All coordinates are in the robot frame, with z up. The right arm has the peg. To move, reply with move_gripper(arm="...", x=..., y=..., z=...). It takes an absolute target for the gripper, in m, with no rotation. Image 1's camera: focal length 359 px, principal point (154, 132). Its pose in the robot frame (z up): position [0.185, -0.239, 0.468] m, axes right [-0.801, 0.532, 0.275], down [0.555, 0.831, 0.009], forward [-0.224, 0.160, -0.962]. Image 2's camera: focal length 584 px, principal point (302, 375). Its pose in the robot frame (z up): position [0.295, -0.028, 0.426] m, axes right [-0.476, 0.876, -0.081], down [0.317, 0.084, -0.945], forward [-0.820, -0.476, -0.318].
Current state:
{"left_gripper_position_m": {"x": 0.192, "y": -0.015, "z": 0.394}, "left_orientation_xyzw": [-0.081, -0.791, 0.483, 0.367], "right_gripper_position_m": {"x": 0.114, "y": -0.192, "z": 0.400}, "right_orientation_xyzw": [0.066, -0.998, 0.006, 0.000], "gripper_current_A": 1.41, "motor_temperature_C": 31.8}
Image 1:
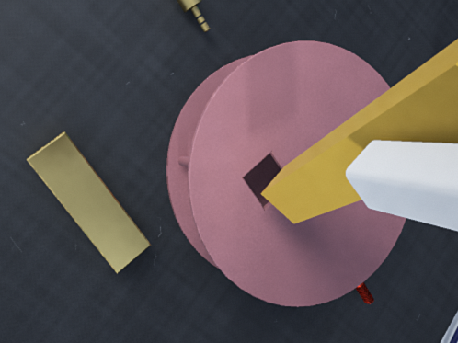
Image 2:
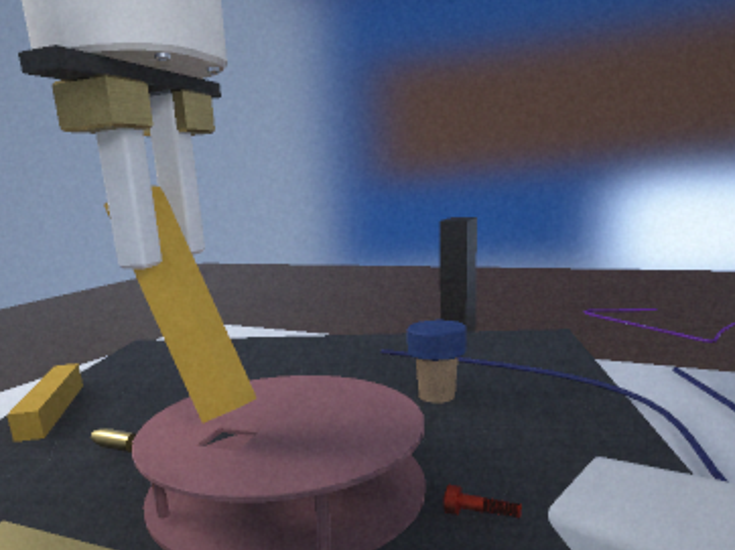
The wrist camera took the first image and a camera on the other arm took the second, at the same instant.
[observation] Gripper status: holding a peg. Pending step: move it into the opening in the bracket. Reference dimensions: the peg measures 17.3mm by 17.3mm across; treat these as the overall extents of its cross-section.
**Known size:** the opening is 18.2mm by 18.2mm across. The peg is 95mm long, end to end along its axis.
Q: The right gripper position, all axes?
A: {"x": 0.114, "y": -0.192, "z": 0.400}
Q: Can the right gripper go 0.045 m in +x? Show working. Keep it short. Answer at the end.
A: Now at {"x": 0.114, "y": -0.192, "z": 0.400}
Move by {"x": 0.045, "y": 0.000, "z": 0.000}
x: 0.114 + 0.045 = 0.159
y: -0.192 + 0.000 = -0.192
z: 0.400 + 0.000 = 0.400
=> move_gripper(arm="right", x=0.159, y=-0.192, z=0.400)
